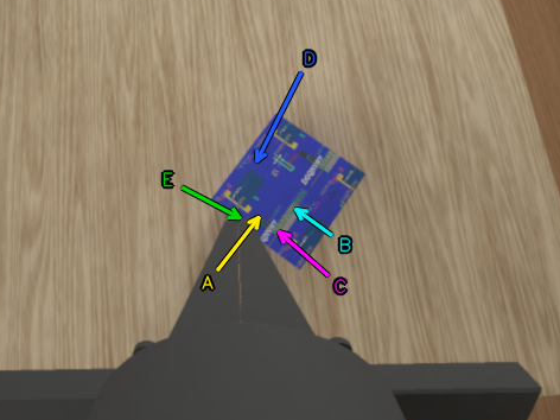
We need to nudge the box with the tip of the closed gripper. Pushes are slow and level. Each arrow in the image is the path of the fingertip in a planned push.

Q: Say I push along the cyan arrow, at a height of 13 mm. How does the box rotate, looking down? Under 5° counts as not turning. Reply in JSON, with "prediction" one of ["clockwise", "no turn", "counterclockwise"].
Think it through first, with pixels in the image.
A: The push goes from (331, 234) to (296, 209).
In the image, it goes mostly left.
The center of mass is at (280, 193).
The push's line passes through the center of mass.
Pushing left, through the center of mass, slides it with almost no turn.
Answer: {"prediction": "no turn"}
